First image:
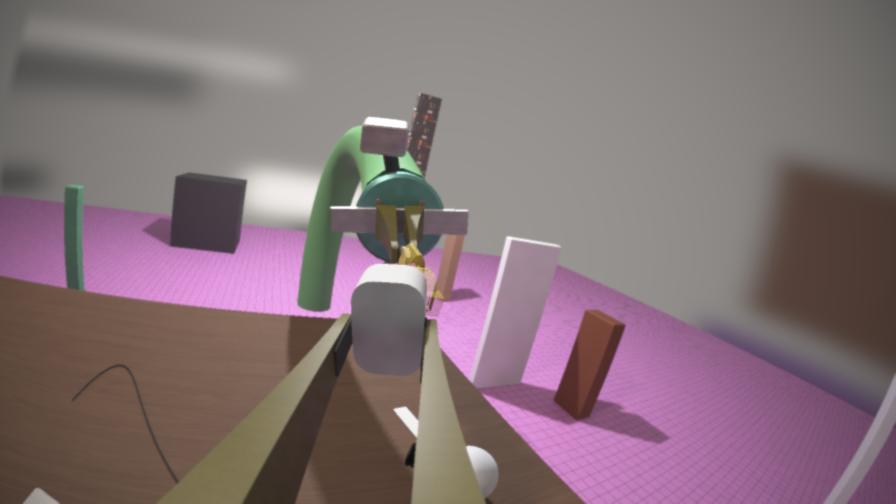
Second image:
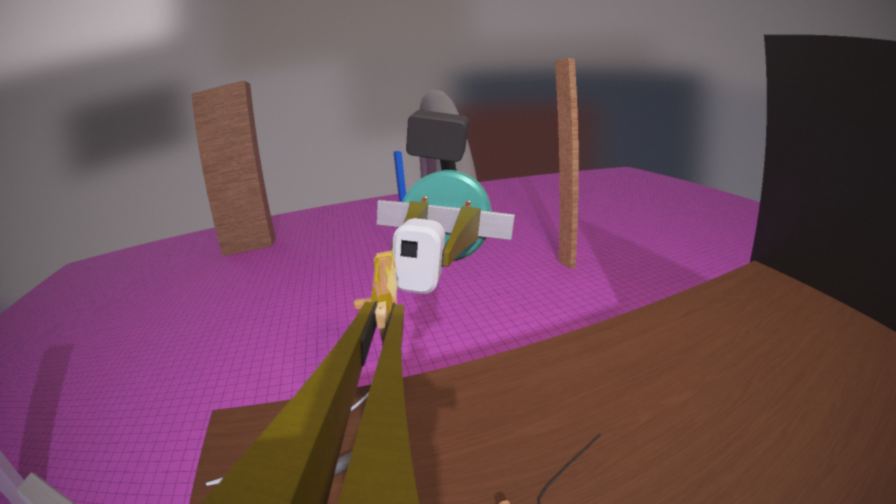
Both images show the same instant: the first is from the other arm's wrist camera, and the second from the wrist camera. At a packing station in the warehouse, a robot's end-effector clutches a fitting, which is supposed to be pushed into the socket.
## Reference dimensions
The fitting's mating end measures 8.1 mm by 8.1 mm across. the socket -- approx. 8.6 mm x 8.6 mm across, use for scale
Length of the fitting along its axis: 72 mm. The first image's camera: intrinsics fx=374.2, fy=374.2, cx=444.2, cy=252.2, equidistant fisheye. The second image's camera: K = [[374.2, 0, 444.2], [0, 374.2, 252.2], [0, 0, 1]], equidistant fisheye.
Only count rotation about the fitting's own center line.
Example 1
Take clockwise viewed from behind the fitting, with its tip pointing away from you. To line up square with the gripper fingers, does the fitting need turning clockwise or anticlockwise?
Clockwise

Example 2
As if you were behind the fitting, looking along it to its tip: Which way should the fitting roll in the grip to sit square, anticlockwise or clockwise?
Clockwise

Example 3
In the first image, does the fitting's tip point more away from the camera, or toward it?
Toward
